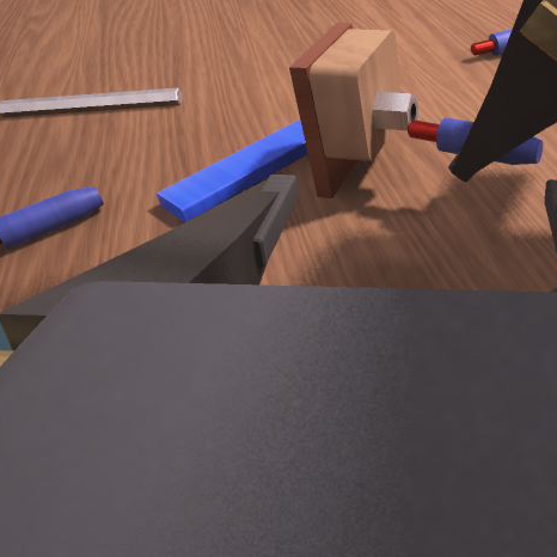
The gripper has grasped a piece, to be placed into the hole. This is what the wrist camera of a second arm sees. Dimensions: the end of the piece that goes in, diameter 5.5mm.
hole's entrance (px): (413, 112)
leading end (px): (410, 128)
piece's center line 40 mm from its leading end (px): (538, 151)
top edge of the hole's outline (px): (413, 103)
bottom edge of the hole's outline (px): (412, 122)
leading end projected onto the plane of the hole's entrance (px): (408, 128)

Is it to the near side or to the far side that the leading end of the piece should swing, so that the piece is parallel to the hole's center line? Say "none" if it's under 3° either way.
near side

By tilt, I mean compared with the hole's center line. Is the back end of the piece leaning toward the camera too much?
Yes

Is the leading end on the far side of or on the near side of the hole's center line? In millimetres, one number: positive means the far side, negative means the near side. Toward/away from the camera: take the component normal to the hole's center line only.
-4

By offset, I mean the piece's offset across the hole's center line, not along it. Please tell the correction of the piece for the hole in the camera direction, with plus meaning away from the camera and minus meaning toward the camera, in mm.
+4 mm
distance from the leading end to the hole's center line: 6 mm
